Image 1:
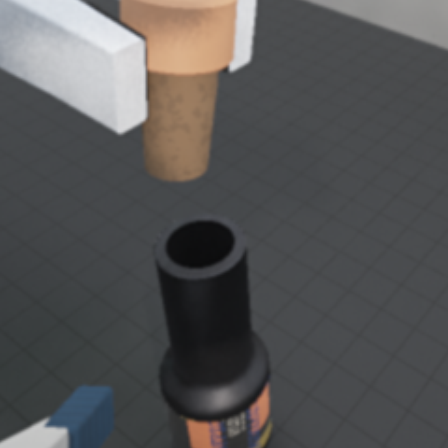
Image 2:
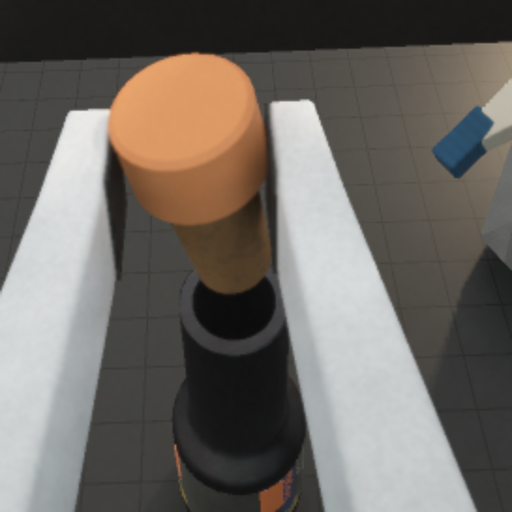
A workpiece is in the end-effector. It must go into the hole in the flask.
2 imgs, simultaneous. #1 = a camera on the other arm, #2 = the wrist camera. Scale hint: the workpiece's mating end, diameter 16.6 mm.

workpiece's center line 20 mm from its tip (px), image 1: [178, 86]
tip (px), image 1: [176, 165]
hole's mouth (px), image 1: [200, 243]
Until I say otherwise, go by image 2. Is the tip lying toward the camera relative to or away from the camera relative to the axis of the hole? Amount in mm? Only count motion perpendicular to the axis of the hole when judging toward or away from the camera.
5.0 mm toward
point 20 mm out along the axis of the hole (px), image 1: [193, 181]
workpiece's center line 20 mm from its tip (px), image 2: [210, 192]
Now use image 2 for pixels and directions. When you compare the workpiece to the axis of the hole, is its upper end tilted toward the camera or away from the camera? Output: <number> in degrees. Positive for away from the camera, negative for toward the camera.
-1
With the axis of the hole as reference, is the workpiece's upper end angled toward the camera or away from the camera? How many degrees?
1° toward
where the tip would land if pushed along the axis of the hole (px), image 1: [185, 235]
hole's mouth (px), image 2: [234, 300]
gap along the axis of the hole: 22.4 mm
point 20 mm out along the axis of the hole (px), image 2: [231, 241]
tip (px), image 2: [233, 257]
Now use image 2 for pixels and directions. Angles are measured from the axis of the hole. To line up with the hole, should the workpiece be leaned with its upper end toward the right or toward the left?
Its upper end should be leaned toward the right.
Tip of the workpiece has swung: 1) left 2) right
2
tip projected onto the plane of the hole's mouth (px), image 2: [235, 323]
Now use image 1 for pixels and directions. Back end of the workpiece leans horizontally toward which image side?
Right
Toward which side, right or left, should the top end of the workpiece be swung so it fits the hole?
left
